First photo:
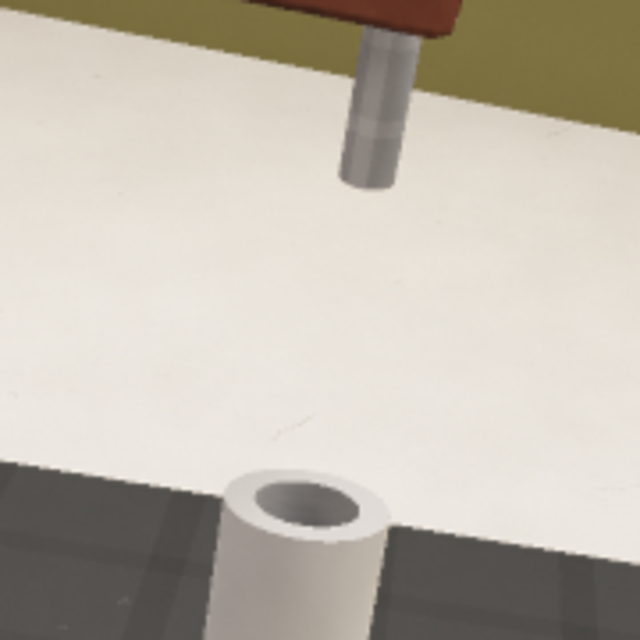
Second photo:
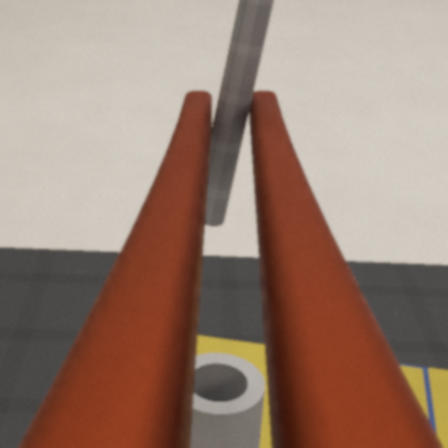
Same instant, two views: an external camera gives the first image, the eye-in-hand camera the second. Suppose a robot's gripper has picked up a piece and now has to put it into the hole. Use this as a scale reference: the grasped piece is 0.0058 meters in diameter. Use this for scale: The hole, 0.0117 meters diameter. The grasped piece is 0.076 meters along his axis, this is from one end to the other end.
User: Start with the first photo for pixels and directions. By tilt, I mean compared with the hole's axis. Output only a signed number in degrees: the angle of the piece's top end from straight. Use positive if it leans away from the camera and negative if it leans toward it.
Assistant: -8
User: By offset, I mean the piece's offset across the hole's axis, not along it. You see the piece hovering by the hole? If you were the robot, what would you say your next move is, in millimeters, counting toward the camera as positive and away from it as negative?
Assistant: +3.9 mm
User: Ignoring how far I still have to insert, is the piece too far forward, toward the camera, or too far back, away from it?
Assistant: It's too far back.
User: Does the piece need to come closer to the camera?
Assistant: Yes.
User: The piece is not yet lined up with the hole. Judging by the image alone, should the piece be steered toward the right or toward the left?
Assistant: Toward the left
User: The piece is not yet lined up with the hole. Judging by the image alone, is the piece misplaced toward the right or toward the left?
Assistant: Toward the right
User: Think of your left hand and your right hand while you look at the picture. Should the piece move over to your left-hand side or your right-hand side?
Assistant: It should move over to the left-hand side.
